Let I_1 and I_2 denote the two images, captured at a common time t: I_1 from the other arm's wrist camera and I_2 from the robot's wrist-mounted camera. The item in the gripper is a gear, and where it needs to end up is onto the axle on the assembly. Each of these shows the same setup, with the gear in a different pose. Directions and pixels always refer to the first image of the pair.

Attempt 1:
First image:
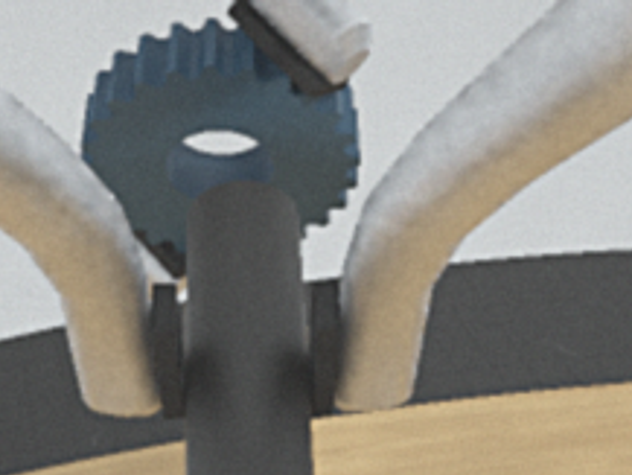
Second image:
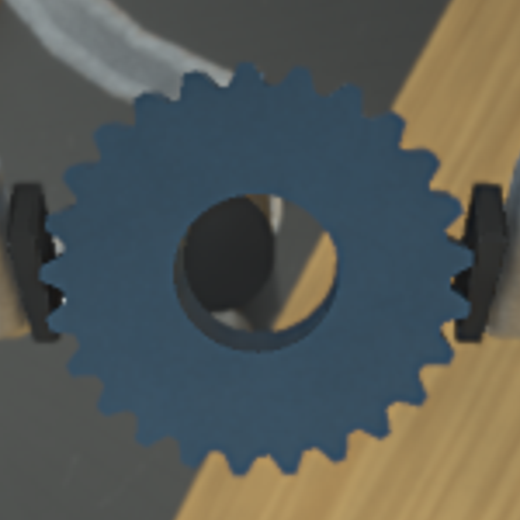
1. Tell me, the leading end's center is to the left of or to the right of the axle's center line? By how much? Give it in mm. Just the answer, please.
Left, 2.4 mm
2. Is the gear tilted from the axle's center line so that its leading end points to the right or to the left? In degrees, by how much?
Left, 2°
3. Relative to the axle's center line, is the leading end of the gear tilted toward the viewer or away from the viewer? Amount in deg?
Away, 1°
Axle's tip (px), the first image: (243, 219)
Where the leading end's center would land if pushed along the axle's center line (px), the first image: (220, 242)

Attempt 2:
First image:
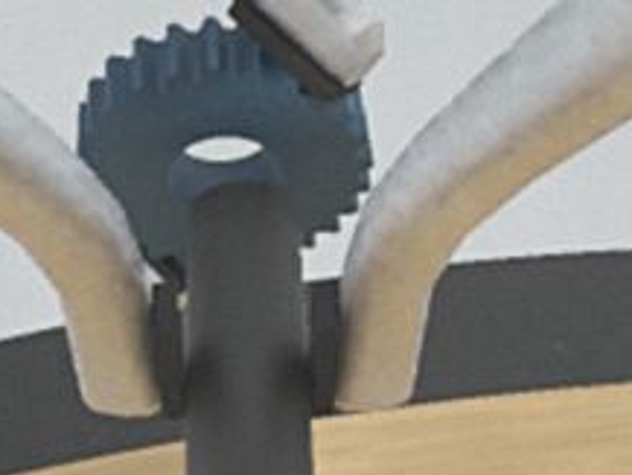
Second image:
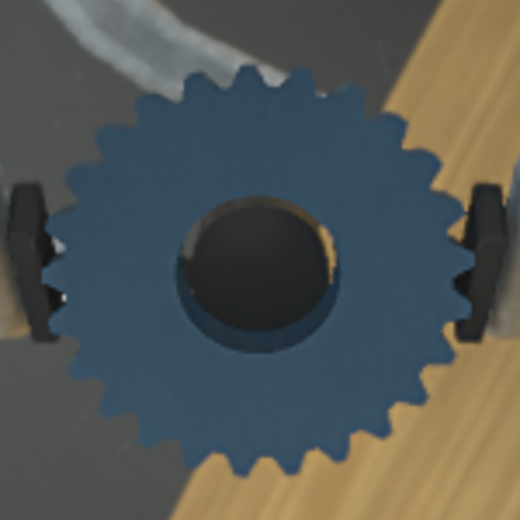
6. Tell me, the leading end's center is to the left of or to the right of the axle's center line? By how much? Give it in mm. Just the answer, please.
Left, 1.8 mm
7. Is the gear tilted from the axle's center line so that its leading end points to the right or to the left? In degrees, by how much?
Right, 2°
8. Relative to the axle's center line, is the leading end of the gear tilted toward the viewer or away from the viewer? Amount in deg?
Away, 1°
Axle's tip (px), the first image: (243, 219)
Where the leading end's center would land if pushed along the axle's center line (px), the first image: (225, 212)

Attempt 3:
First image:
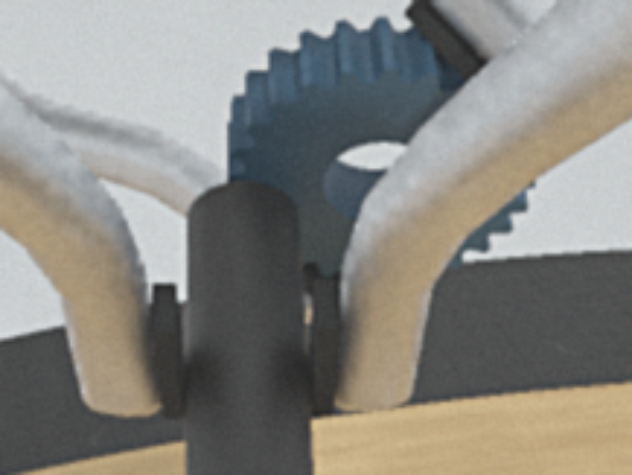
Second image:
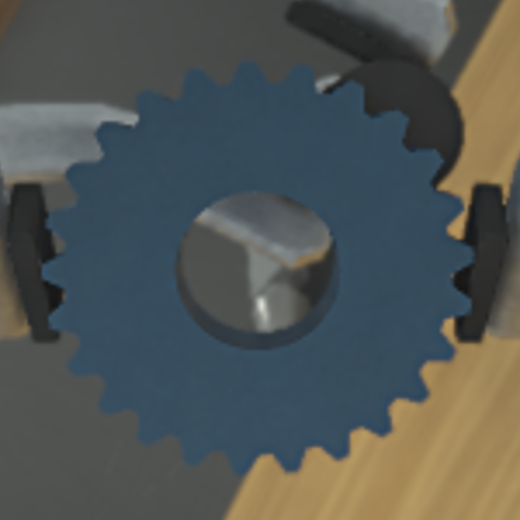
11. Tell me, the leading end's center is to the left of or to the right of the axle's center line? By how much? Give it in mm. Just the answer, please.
Right, 14.5 mm
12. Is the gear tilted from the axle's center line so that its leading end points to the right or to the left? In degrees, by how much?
Left, 1°
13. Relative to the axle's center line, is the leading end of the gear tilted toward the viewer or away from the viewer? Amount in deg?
Toward, 1°
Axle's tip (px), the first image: (243, 219)
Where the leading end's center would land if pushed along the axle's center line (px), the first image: (383, 192)
